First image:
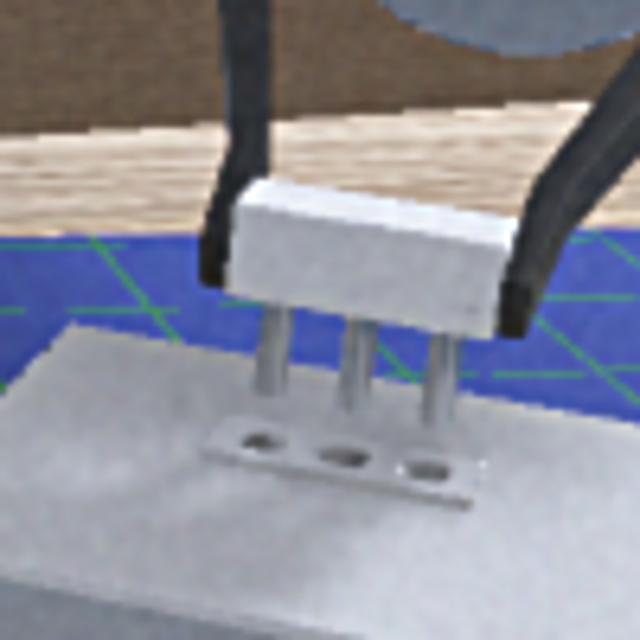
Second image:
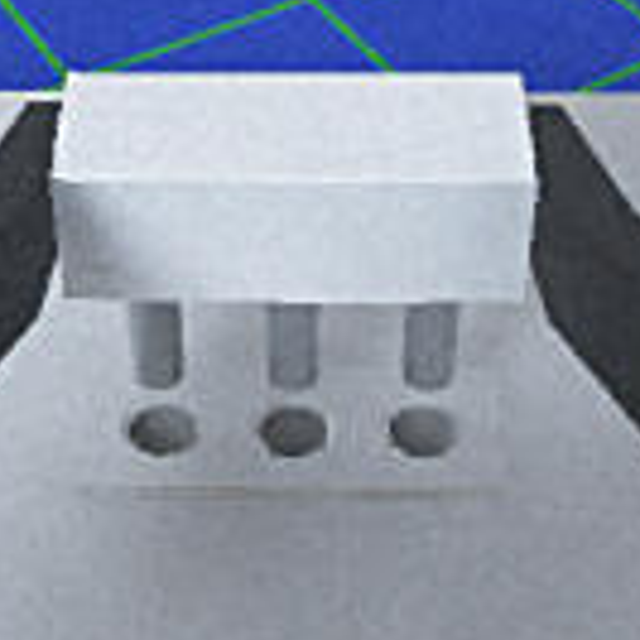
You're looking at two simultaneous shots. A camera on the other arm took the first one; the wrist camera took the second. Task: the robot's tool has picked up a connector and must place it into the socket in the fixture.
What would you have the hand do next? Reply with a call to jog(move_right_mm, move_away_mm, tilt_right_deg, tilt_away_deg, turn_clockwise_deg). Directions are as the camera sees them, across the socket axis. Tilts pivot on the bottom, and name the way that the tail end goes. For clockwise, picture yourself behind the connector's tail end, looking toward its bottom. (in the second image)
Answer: jog(0.0, 0.1, 0, 0, 0)
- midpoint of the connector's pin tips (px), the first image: [351, 406]
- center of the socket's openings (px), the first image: [344, 455]
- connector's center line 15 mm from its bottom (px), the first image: [365, 306]
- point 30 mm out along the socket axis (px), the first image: [371, 255]
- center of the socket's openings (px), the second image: [293, 426]
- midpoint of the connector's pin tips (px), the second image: [293, 372]
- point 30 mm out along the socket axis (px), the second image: [294, 184]
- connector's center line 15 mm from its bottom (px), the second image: [293, 251]
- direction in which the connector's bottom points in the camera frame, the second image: [0.00, 0.84, 0.55]
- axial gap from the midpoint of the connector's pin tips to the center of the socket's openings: 7.5 mm
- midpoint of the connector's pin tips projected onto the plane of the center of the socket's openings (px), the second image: [292, 427]
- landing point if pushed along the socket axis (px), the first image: [344, 455]
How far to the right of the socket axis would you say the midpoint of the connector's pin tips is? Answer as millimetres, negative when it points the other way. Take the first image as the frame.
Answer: 0.0
